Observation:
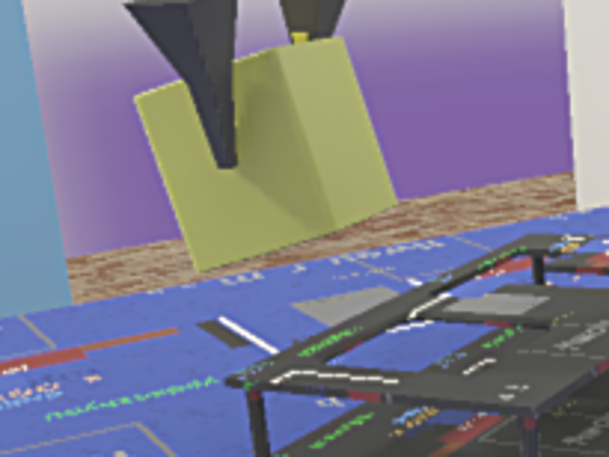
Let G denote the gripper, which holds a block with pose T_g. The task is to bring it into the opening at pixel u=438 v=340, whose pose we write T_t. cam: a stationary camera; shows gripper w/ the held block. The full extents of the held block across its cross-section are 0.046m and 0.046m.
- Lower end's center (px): (300, 239)
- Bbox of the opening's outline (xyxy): [311, 311, 559, 374]
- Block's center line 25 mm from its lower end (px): (271, 155)
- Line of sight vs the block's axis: 87°
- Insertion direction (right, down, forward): [0.07, 0.95, 0.30]
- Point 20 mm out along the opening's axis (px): (431, 274)
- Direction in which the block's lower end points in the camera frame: [0.30, 0.94, 0.18]
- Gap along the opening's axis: 34.6 mm
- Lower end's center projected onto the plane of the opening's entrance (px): (314, 354)
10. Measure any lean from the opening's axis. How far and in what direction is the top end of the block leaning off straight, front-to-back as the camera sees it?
9° away from the camera
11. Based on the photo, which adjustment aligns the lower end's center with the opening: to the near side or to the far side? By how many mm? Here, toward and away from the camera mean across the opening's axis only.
Can't tell exactly from this view: probably between 8.0 mm to the near side and 6.0 mm to the far side. I'd look again from closer, or from another side.
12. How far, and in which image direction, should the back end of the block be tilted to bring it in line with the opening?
12° to the right
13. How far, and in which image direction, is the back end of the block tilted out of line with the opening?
12° to the left
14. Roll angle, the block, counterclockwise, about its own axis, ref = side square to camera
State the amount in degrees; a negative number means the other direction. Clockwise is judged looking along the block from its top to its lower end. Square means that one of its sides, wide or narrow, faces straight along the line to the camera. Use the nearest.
-28
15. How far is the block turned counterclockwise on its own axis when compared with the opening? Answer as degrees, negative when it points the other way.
10
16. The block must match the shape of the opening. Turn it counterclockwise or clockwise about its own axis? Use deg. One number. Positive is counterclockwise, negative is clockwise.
-10
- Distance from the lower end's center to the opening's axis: 36.3 mm
